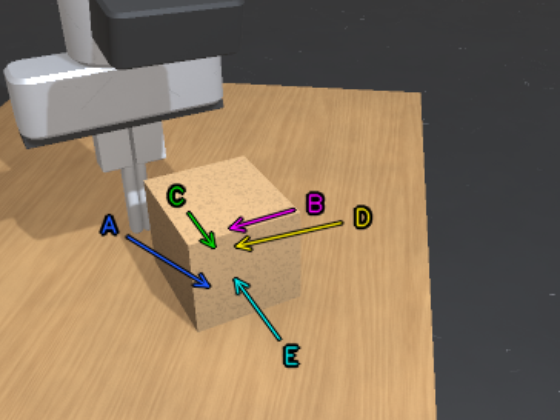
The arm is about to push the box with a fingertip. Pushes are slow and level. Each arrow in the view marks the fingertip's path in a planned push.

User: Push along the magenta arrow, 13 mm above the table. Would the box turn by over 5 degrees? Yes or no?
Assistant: Yes
